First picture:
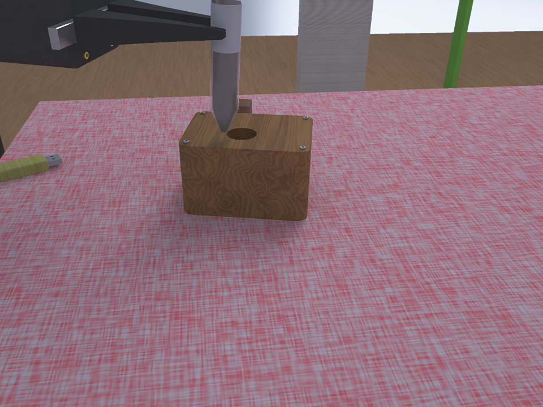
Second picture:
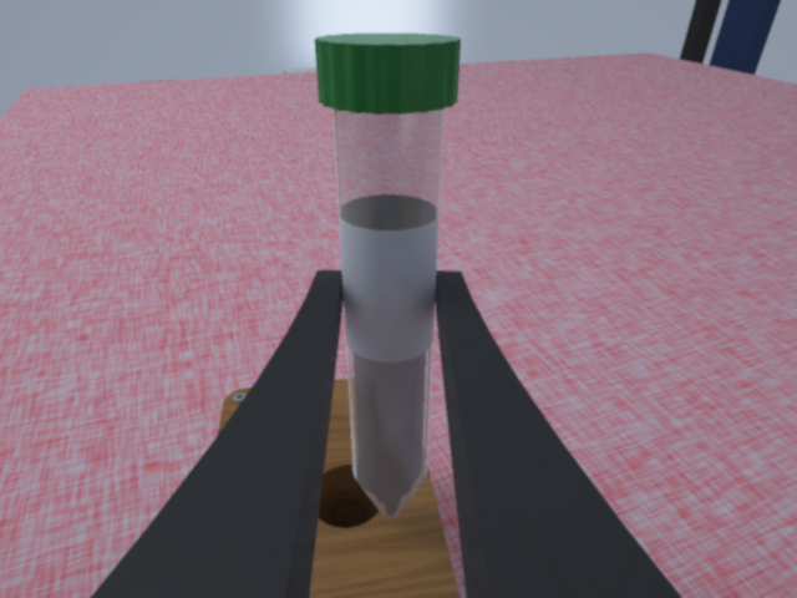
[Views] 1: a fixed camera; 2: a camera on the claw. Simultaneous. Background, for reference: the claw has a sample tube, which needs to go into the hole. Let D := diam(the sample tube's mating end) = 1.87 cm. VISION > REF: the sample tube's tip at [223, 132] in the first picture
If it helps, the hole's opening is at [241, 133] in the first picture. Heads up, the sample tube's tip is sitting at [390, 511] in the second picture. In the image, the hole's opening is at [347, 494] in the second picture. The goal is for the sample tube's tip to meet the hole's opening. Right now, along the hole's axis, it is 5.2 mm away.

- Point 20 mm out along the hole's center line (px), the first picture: [241, 106]
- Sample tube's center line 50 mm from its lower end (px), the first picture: [225, 59]
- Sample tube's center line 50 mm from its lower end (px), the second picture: [389, 360]
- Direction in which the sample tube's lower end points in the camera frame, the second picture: [0.00, 0.86, 0.50]
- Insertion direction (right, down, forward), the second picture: [-0.01, 0.84, 0.55]
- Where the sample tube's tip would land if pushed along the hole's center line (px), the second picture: [390, 523]
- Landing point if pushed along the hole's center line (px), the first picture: [224, 139]

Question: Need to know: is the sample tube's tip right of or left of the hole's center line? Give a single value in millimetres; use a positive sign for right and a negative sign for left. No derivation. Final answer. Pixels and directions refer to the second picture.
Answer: 11.8

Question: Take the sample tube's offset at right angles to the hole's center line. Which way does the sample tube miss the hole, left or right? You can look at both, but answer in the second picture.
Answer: right

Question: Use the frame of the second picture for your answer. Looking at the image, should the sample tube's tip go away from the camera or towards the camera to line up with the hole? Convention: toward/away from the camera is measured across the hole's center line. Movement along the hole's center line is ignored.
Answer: Away

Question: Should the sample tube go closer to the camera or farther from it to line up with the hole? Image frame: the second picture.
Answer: Farther

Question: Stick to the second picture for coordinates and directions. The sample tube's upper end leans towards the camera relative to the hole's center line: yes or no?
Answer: No

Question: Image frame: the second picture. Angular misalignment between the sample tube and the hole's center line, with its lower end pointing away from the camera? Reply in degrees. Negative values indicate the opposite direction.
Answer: -2.9
